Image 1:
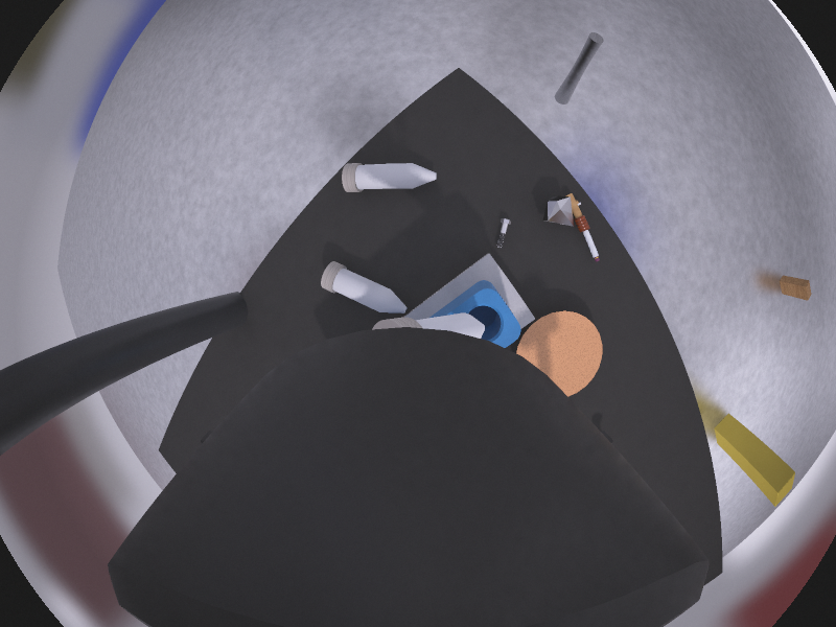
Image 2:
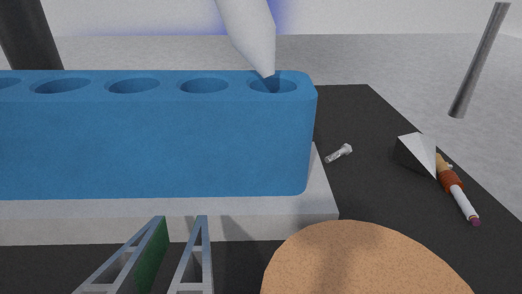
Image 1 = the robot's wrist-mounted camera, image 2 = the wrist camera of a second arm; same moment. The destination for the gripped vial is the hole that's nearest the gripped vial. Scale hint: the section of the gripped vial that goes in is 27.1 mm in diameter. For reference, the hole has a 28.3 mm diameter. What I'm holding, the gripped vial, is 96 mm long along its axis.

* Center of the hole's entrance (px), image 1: (483, 324)
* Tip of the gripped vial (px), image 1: (481, 327)
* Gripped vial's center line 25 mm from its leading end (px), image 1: (463, 332)
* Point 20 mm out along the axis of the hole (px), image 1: (484, 330)
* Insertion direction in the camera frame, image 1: [0.18, -0.21, 0.96]
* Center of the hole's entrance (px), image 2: (273, 82)
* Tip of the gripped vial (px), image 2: (269, 76)
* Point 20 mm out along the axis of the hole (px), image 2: (274, 48)
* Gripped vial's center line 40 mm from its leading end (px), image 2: (243, 8)
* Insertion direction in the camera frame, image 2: [-0.01, 0.84, 0.54]
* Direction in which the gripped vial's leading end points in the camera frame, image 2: [0.37, 0.92, 0.15]
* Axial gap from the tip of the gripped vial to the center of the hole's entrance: 4 mm
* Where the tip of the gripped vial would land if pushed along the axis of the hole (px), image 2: (269, 82)
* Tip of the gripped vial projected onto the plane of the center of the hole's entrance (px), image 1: (480, 326)

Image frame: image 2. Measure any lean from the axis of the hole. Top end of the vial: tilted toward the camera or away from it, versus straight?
Away

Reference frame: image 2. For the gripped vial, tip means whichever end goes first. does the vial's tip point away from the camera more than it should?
no

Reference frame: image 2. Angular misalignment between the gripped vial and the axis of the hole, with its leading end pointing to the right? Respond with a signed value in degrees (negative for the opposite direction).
23

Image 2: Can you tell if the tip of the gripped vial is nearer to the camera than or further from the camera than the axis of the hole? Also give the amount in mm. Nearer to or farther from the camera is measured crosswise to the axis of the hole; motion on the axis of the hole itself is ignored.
Nearer, 1 mm
